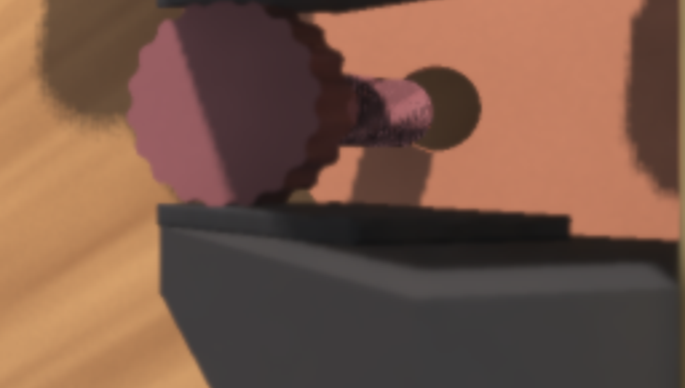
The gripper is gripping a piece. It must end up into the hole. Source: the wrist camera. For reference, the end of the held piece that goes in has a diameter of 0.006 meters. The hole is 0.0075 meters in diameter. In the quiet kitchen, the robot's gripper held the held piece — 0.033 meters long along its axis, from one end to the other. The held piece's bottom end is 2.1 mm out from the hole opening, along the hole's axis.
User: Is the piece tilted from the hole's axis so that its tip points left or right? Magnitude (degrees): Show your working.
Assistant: Tip at [399, 113]
30 mm back along its center line: [241, 104]
If it were straight, that would be at [326, 107]
The difference has a component of 86.6 px left
At about 14.77 px/mm, that's 86.6 / 14.77 = 5.9 mm
Its rear end leans asin(5.9 / 30) = 11° that way, so its tip points right
So: right, 11°
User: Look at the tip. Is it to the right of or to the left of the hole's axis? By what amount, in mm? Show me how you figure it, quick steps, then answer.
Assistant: Tip at [399, 113], hole at [434, 108]
Gap along the axis ≈ 2.1 mm
Pushed straight in, it lands at [403, 114]
Its miss has a component of 31.3 px left
Scale that way ≈ 12.11 px/mm
Offset = 31.3 / 12.11 = 2.6 mm
So: left, 2.6 mm
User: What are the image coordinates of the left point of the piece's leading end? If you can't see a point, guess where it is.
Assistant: [366, 114]
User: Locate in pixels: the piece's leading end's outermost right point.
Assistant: [433, 113]
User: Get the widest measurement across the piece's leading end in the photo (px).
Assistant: 68 px
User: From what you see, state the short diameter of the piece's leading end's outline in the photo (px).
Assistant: 65 px
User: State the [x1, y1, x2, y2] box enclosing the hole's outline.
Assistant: [389, 65, 481, 151]
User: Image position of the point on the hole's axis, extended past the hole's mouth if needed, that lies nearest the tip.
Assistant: [431, 108]
